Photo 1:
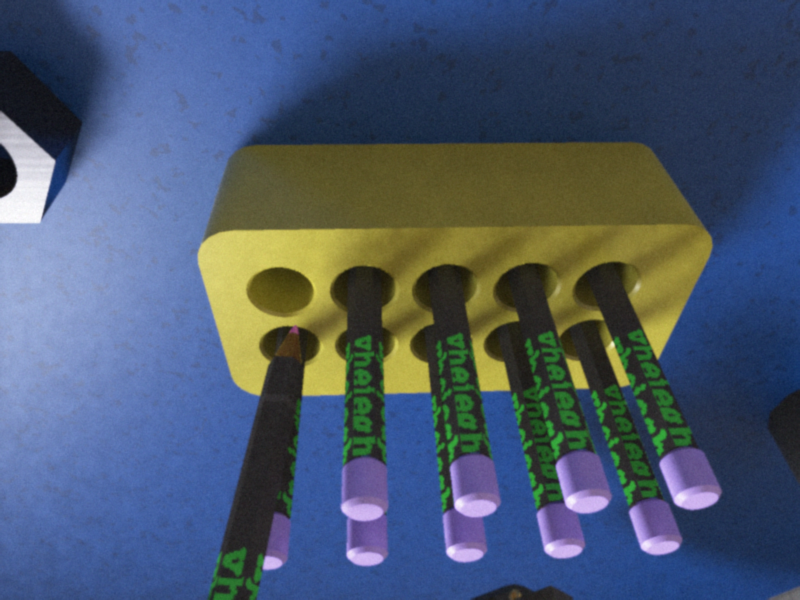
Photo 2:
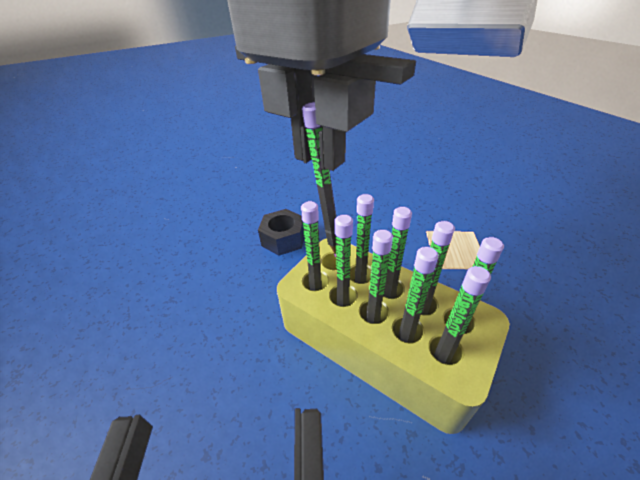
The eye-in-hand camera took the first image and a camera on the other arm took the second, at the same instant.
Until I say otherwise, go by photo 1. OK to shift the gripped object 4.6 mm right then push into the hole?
Not yet. That move goes the wrong way. Swing the gripped object's back end 5 degrees right and 4 degrees closer to the camera, pivoting on its leading end. Shift the gripped object 4.6 mm left. Then slide it straight in.
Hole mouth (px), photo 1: (281, 293)
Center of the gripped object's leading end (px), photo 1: (295, 326)
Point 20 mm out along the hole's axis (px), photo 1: (273, 350)
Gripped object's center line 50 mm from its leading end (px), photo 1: (251, 516)
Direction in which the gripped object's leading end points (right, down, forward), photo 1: [0.06, -0.73, 0.68]
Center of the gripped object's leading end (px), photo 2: (336, 256)
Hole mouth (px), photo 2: (333, 260)
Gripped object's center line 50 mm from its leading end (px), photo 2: (325, 193)
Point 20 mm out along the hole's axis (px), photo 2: (333, 239)
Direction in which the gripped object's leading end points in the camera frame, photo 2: [0.15, 0.74, 0.65]
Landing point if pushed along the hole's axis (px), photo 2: (336, 265)
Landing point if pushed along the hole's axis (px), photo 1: (298, 300)
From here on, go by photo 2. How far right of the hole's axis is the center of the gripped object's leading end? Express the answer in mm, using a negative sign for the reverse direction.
1.7
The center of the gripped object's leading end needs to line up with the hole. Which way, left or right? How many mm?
Left, 1.7 mm
